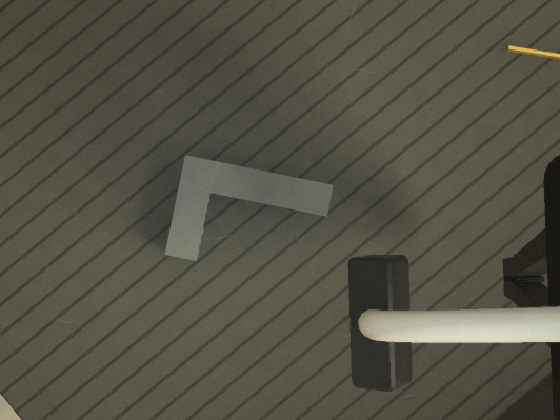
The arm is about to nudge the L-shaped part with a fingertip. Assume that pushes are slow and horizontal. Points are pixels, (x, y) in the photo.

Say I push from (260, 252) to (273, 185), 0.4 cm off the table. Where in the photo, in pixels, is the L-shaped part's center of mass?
(234, 198)

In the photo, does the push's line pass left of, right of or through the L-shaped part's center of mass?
Right of it

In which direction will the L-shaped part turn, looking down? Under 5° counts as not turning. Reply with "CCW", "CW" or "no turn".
CCW
